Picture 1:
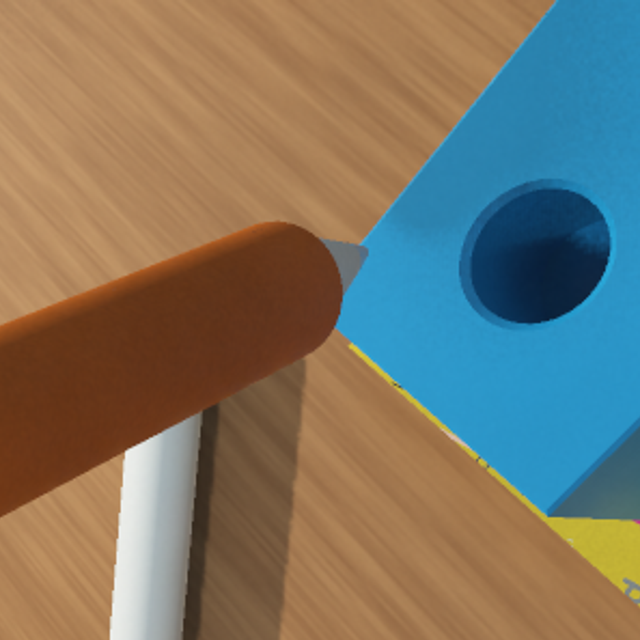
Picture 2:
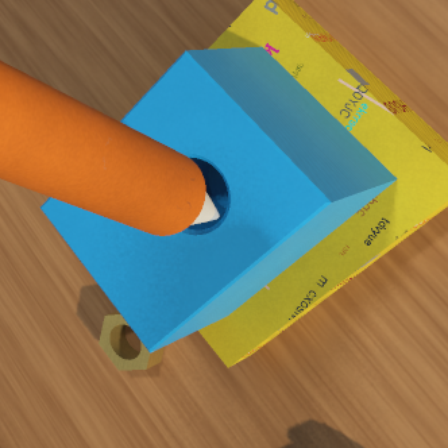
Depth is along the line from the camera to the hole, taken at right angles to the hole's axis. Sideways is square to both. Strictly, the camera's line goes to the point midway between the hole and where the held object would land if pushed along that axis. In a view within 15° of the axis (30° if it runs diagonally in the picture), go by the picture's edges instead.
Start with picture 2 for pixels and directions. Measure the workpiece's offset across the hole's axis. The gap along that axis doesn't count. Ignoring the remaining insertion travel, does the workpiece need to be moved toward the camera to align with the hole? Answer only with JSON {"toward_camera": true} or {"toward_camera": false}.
{"toward_camera": false}

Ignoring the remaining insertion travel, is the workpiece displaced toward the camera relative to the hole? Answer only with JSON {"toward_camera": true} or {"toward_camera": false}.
{"toward_camera": true}

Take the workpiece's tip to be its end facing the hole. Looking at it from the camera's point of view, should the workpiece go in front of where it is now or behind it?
behind

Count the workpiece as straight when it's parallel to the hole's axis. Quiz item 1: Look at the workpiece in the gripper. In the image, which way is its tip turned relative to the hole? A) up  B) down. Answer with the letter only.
B

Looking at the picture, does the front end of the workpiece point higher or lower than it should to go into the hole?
lower

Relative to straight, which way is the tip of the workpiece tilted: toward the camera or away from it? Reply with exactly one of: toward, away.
away

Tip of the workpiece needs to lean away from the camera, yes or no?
No

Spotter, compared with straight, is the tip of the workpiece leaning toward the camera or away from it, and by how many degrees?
Away from the camera, 8°

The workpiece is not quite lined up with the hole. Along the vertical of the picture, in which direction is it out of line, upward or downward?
Downward

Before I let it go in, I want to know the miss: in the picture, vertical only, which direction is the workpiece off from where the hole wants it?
Down

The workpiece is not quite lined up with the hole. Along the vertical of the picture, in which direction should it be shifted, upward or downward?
Upward
